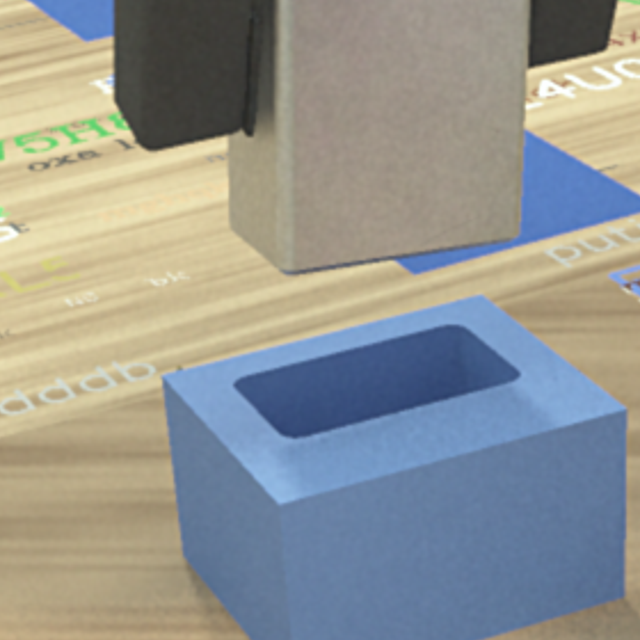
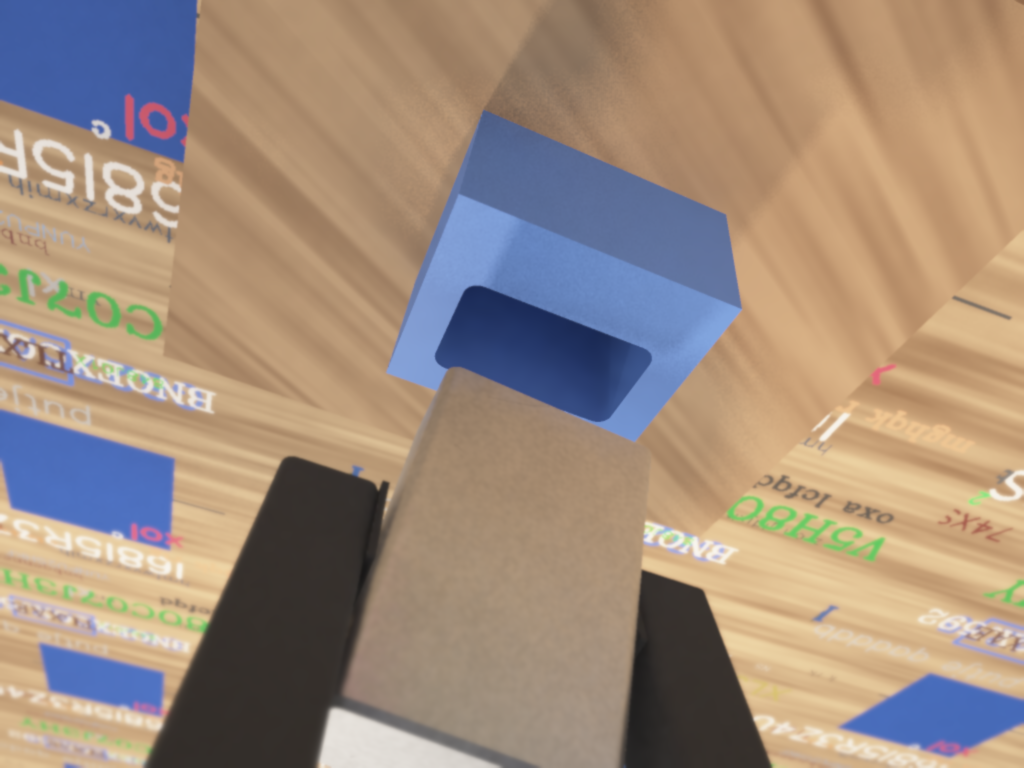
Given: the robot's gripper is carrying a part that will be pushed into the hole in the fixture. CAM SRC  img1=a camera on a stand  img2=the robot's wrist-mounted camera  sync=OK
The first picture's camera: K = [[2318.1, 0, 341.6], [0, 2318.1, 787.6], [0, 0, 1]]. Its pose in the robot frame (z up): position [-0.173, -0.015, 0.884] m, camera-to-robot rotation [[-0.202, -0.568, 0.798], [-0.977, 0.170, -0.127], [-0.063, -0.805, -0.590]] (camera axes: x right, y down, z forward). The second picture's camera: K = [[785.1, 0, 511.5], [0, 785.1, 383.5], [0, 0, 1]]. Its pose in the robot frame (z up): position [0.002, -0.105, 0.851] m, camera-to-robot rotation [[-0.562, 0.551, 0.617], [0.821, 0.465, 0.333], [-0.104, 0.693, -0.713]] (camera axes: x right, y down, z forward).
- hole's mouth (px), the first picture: [376, 379]
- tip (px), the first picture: [374, 236]
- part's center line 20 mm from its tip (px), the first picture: [376, 58]
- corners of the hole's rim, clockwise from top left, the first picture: [227, 380], [459, 321], [528, 378], [286, 442]
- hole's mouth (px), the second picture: [541, 358]
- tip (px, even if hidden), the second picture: [531, 440]
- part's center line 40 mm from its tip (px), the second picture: [464, 724]
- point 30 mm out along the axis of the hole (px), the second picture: [523, 514]
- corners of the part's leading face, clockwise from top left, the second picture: [456, 365], [648, 447], [597, 506], [422, 433]
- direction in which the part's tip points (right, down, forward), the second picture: [0.19, -0.68, 0.71]
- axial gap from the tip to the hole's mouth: 18.0 mm
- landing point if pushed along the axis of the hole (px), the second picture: [541, 353]
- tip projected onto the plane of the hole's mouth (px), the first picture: [382, 381]
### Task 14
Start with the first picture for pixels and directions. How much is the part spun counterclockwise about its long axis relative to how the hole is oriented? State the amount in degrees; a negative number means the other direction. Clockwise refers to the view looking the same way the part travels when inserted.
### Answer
0
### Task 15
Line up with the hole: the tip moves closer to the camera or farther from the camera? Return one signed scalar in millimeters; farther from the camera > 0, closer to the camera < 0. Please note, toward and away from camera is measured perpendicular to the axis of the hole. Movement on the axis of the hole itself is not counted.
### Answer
0.7
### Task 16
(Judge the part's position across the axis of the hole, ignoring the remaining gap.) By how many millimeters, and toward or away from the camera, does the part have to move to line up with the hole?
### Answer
0.7 mm away from the camera.
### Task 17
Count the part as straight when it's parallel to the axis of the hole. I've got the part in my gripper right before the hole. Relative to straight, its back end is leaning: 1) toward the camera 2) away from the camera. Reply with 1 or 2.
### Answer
2
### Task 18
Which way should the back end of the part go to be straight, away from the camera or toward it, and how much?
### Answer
Toward the camera, 3 degrees.
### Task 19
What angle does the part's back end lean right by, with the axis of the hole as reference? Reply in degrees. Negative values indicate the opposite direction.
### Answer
4
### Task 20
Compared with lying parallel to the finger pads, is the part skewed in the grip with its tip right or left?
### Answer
left
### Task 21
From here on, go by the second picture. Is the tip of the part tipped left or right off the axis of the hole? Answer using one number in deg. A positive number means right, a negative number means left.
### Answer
5
